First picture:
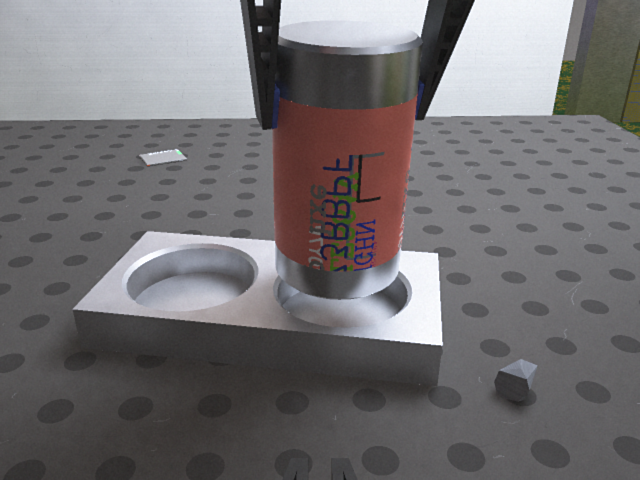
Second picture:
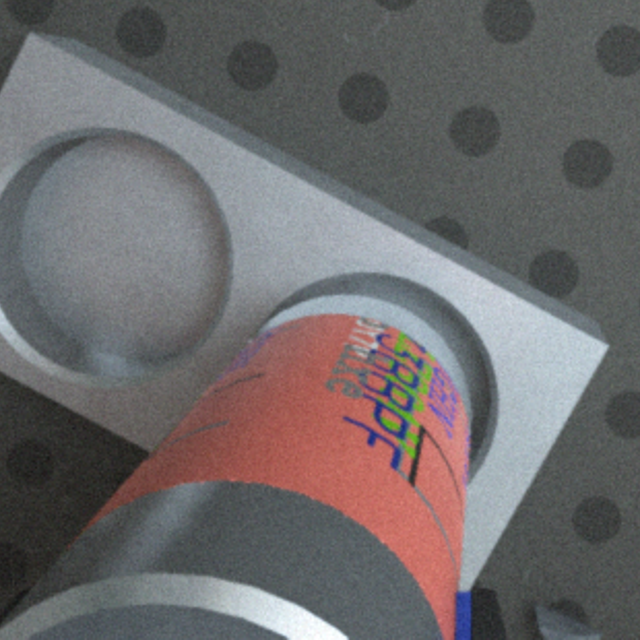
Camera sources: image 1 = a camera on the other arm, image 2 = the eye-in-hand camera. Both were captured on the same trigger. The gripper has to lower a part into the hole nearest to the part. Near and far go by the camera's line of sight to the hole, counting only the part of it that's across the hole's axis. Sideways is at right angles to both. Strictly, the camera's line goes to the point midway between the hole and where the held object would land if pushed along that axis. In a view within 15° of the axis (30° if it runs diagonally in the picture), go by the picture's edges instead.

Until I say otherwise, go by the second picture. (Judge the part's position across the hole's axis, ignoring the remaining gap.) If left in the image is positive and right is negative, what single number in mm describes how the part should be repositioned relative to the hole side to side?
-2.9 mm

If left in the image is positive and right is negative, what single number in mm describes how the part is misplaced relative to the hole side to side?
+2.9 mm

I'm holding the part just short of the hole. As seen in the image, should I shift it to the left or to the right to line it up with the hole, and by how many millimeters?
To the right, 2.9 mm

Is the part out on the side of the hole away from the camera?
No

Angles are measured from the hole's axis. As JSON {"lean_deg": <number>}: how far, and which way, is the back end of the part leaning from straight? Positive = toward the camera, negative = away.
{"lean_deg": -3}
